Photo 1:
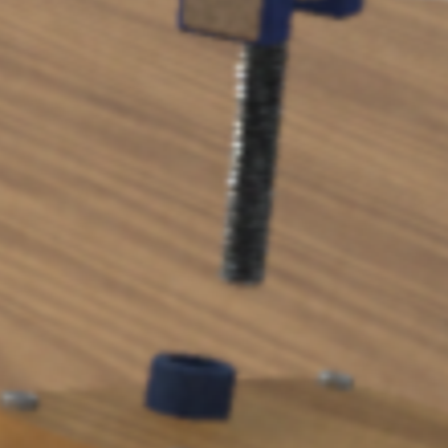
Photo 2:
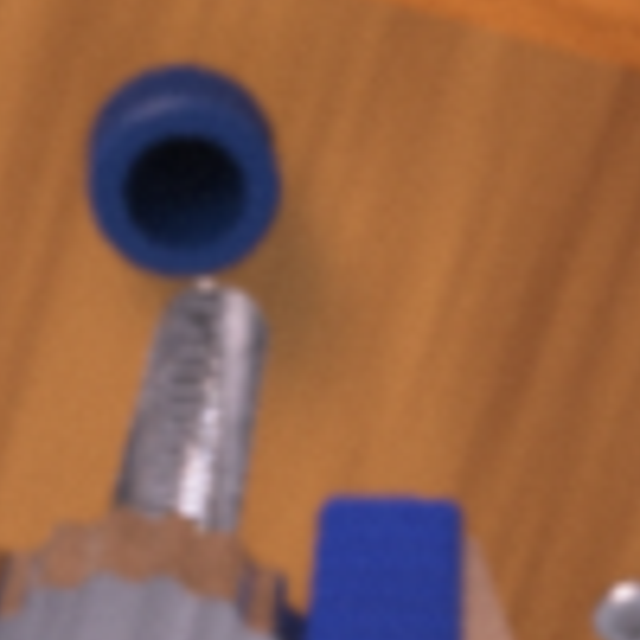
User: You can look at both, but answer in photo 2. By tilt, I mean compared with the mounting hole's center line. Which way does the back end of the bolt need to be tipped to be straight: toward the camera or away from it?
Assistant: The back end needs to be tipped away from the camera.

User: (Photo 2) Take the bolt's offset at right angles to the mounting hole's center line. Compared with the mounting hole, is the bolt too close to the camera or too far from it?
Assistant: Too far

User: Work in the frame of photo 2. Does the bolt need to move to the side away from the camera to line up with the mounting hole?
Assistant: No

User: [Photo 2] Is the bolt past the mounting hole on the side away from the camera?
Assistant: Yes

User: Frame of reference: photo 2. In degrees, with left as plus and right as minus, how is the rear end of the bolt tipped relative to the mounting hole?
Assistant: +7°

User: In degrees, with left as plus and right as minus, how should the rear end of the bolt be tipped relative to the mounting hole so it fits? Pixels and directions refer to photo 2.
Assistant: -7°

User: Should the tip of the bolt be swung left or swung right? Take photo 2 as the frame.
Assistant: It should be swung left.

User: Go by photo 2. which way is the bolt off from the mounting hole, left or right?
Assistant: right
